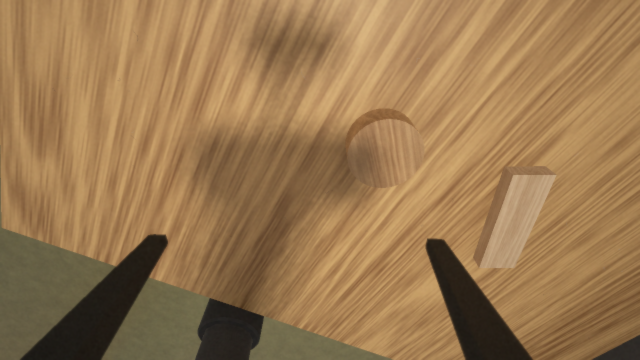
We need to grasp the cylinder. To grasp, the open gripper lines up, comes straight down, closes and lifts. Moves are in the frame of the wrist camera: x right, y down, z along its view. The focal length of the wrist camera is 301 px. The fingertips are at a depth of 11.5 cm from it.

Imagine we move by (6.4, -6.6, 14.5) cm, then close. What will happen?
It slips out as the fingers close.

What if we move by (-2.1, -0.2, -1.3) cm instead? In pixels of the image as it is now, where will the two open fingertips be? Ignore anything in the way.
(86, 240) and (377, 245)

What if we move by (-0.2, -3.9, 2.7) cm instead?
(191, 144) and (400, 147)

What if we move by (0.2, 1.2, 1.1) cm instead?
(185, 262) and (422, 266)

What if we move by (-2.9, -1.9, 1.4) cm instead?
(116, 187) and (346, 190)
